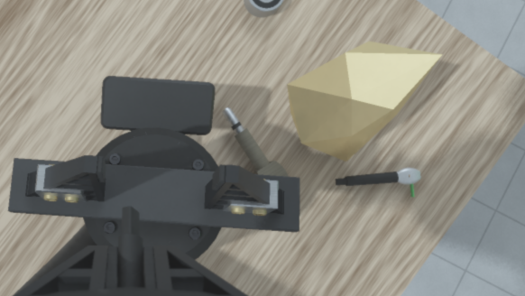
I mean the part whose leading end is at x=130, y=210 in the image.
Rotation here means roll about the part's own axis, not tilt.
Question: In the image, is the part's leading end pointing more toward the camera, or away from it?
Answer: Away
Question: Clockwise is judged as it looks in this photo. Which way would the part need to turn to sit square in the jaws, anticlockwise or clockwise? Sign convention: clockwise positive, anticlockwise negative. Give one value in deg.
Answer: 27
